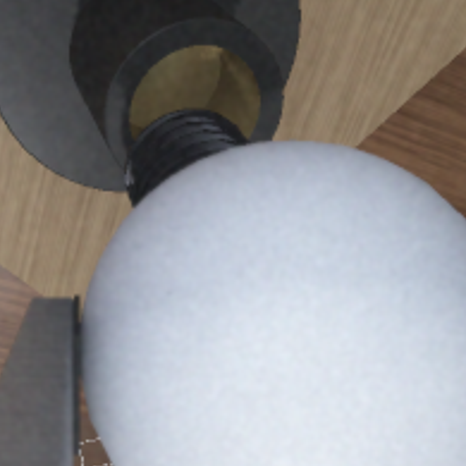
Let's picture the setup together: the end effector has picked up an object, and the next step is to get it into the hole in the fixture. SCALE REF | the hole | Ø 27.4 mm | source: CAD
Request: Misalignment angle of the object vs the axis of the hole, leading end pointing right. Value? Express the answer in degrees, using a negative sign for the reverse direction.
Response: 2
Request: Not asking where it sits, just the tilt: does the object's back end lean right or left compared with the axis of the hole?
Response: Left
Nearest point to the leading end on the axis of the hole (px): (208, 128)
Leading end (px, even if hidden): (185, 166)
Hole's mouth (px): (195, 112)
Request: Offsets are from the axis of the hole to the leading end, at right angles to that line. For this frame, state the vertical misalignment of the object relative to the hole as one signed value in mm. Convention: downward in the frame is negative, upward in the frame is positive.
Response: -8 mm
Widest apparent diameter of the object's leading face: 120 px
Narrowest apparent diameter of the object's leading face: 103 px
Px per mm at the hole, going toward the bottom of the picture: 4.7
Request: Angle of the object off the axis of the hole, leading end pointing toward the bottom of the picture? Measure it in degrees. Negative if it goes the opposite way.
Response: -1
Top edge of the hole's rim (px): (200, 45)
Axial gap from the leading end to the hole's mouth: 9 mm
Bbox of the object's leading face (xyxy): [127, 110, 243, 218]
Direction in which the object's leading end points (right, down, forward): [-0.13, -0.53, 0.84]
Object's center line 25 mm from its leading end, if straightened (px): (225, 225)
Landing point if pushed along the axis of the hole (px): (173, 149)
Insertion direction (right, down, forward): [-0.17, -0.51, 0.84]
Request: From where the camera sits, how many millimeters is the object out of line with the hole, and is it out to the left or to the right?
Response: 4 mm, to the left
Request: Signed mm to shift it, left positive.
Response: -4 mm
